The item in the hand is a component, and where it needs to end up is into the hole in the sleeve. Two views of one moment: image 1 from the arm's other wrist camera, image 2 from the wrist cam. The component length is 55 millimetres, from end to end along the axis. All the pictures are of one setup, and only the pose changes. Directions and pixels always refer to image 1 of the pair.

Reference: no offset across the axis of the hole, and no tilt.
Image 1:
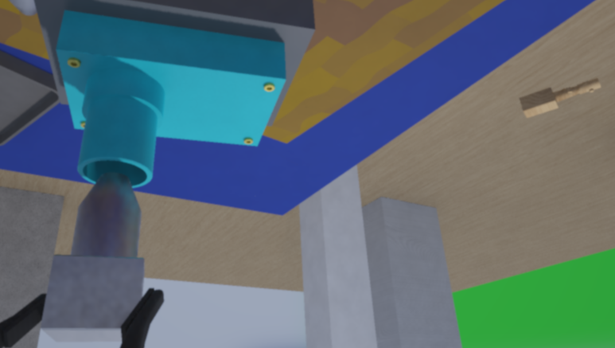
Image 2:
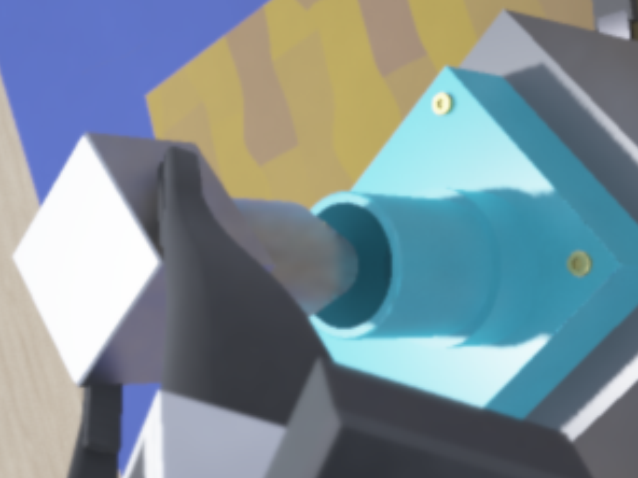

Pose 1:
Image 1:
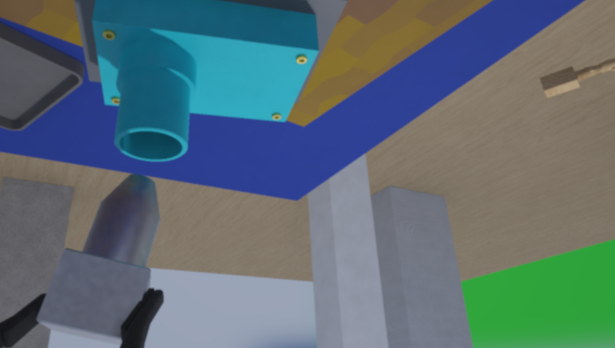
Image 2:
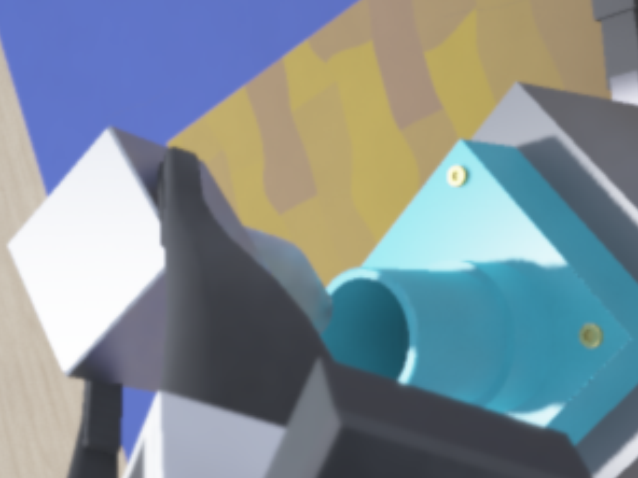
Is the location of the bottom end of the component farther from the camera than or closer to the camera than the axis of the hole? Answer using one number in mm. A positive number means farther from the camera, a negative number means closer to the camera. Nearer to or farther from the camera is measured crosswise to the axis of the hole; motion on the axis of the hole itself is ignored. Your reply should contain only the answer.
4.7
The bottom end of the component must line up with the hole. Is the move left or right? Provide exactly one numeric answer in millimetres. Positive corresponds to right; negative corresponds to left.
2.2
